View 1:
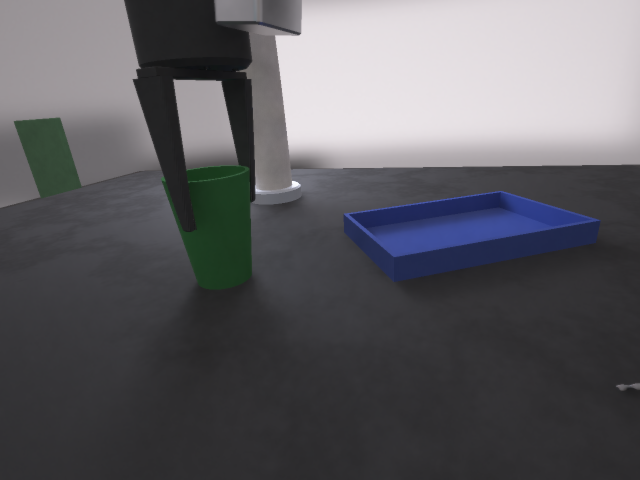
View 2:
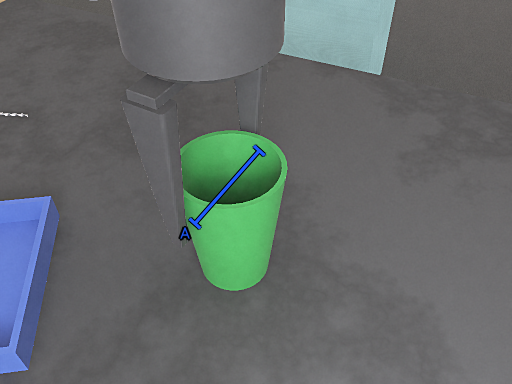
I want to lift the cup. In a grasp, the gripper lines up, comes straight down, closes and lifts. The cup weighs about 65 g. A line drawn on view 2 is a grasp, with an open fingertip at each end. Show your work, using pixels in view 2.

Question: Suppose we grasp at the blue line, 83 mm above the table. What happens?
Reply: Open fingertips: (194, 223) and (259, 150)
Way in: clear.
The fingers overlap it by 16 mm from their tips.
Width at the pads: 72 mm
Once gripped, the pads press on it head-on.
Weight: about 65 g
Center of mass: (232, 221), 3 mm horizontally from the middle of where it's gripped
The pads can hold that.
Answer: It's held firmly, and lifts cleanly.
